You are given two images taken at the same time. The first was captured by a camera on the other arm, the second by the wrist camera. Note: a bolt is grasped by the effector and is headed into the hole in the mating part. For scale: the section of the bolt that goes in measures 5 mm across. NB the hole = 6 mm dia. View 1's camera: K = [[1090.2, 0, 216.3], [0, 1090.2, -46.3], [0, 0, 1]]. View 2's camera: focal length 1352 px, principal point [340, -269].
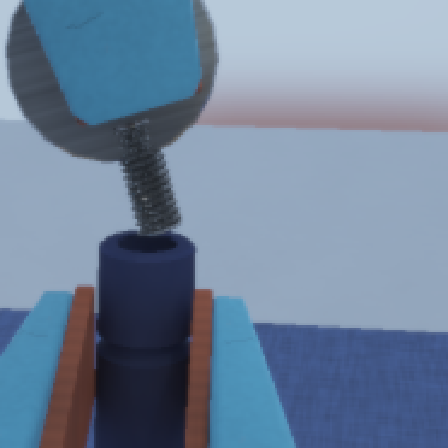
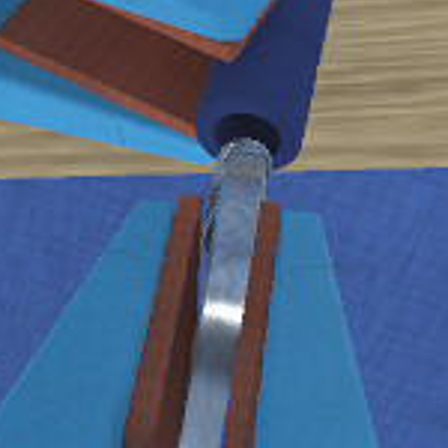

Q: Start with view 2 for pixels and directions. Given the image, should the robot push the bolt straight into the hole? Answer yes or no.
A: No. Swing the bolt's tail end 3° left and 18° away from the camera, pivoting on its tip. Shift the bolt 1.4 mm towards the camera. Then push it straight in.
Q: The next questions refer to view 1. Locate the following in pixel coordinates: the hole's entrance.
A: [147, 242]
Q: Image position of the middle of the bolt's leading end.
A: [161, 229]
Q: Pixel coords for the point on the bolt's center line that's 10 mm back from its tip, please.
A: [135, 134]
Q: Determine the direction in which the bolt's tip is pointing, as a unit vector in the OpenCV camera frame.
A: [0.27, 0.96, -0.03]
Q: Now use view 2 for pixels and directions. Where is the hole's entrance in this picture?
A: [247, 137]
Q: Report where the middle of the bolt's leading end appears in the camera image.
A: [244, 160]
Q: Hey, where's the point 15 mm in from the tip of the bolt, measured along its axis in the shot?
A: [226, 268]
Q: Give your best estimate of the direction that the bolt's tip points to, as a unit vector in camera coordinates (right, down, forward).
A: [0.02, -0.26, 0.96]
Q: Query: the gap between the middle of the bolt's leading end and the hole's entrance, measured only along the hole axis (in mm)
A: 1.4
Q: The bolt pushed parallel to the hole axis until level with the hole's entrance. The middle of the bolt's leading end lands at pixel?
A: [247, 148]
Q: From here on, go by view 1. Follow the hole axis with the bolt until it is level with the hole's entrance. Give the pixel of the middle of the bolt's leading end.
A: [160, 242]
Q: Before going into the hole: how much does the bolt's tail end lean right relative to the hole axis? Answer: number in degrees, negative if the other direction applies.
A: -17
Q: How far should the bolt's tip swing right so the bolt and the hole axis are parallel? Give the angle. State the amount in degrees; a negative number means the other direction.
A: -17
